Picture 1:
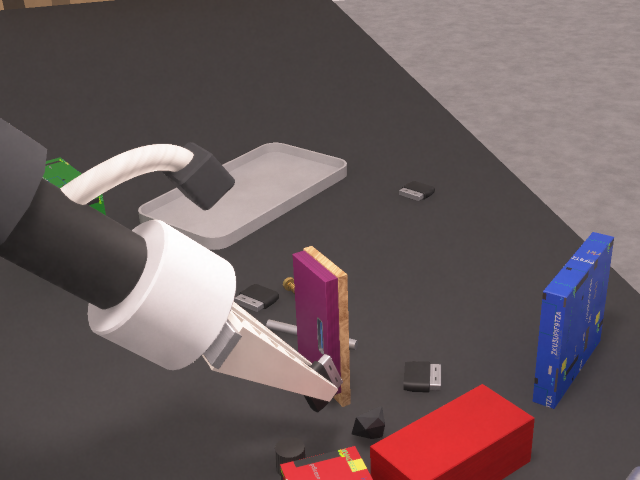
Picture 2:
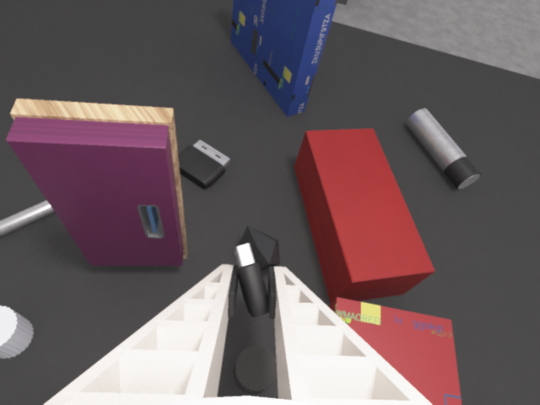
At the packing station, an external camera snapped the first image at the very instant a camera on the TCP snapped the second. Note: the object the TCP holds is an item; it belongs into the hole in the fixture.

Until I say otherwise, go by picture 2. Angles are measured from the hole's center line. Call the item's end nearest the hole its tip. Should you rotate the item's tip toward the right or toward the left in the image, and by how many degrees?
Toward the right, 17.1°
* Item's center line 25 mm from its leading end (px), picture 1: (309, 395)
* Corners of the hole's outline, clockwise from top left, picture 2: (139, 206), (155, 206), (162, 237), (148, 237)
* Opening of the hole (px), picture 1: (320, 336)
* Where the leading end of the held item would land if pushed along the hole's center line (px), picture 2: (240, 224)
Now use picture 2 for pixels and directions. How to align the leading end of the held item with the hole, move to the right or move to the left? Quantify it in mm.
Left, 36.6 mm
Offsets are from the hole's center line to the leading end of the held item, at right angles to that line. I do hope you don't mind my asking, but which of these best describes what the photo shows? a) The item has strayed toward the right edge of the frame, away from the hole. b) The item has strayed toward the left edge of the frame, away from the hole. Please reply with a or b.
a
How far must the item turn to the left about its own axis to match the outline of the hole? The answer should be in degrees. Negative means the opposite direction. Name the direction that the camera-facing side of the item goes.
-4.9
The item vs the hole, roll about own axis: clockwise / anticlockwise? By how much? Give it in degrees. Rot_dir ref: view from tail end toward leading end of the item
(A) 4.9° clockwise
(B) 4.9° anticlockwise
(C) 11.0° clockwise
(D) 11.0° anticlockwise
B
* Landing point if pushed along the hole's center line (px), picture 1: (348, 362)
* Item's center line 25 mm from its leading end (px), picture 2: (258, 307)
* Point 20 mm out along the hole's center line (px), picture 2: (146, 268)
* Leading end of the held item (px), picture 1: (333, 368)
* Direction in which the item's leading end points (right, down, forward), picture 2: [-0.29, -0.94, 0.17]
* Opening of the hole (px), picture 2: (152, 222)
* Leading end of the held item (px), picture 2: (241, 247)
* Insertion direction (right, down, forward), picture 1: [0.86, -0.27, 0.43]
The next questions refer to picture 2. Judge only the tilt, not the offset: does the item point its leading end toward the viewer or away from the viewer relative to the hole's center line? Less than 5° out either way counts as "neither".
Toward
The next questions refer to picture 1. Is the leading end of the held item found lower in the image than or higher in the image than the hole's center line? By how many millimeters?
Lower, 23.1 mm
